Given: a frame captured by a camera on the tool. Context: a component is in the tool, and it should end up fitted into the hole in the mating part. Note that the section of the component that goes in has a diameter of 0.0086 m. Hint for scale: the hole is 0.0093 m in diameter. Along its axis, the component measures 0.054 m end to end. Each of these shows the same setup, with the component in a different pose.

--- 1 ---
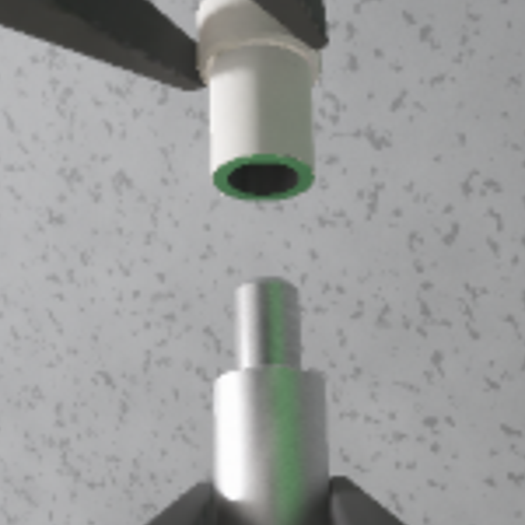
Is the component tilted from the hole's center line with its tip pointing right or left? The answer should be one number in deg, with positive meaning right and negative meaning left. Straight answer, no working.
0
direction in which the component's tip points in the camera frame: [-0.04, -0.97, 0.23]

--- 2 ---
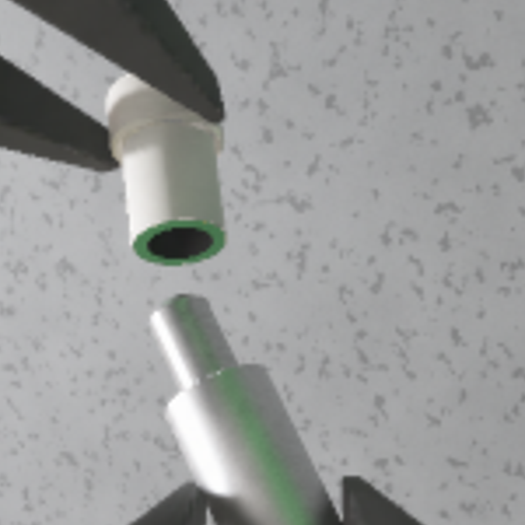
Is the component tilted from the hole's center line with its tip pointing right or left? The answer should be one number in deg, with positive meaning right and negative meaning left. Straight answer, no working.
-17
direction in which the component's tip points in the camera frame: [-0.43, -0.86, 0.26]

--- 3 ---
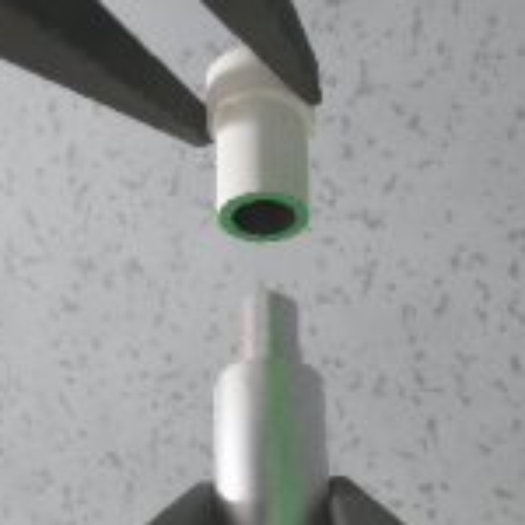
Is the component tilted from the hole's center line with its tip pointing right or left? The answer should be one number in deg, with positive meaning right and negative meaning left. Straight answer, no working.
0
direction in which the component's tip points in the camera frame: [-0.04, -0.87, 0.49]

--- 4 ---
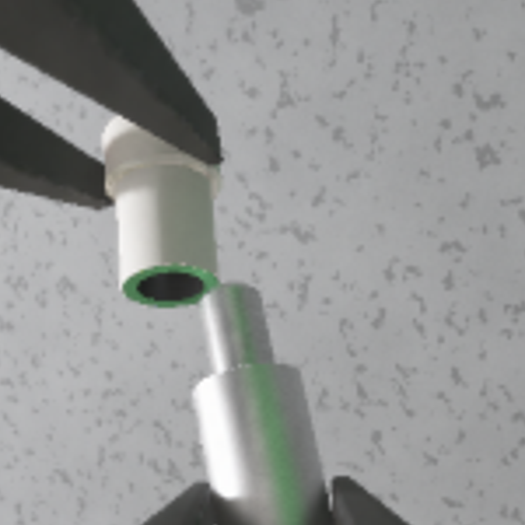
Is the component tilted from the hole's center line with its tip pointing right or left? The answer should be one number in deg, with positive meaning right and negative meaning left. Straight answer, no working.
-6
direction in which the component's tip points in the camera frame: [-0.21, -0.93, 0.30]

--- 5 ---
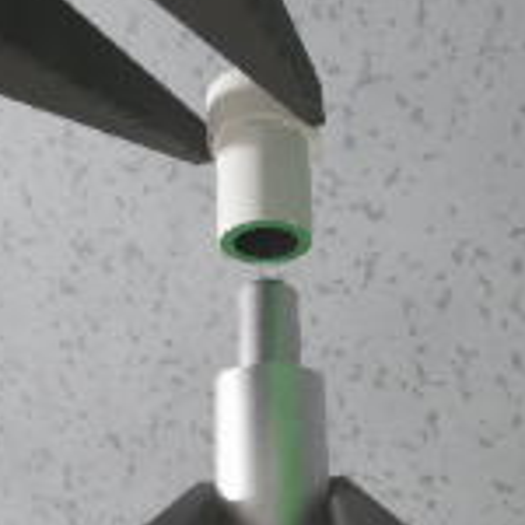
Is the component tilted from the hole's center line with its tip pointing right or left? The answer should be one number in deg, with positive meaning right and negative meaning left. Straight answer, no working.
0
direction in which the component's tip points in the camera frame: [-0.04, -0.95, 0.30]

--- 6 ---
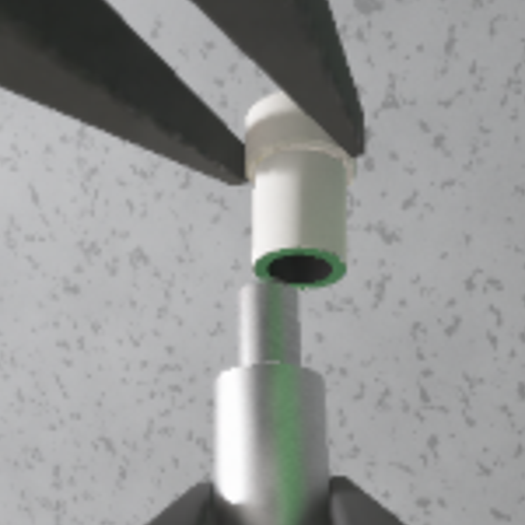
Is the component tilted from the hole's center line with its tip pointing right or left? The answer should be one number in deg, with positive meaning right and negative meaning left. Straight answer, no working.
-3
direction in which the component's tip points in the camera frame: [-0.04, -0.95, 0.30]

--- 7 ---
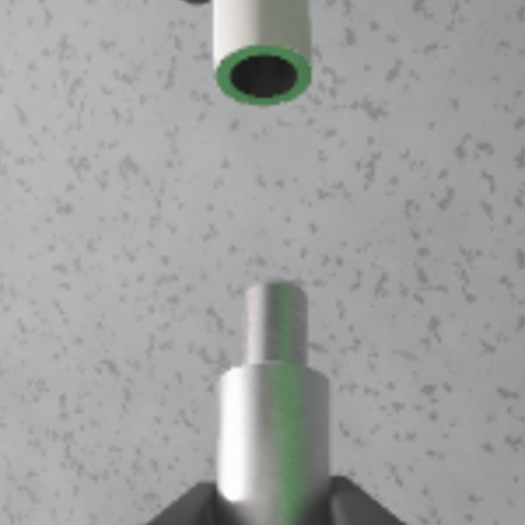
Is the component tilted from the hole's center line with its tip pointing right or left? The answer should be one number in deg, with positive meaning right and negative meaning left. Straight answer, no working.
2
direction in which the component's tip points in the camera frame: [0.00, -0.95, 0.31]

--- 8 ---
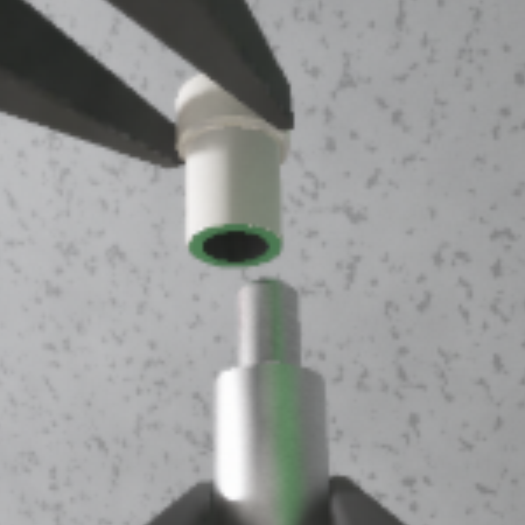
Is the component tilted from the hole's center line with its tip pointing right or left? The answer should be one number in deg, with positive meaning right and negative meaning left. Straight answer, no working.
0
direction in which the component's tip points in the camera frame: [-0.04, -0.95, 0.30]
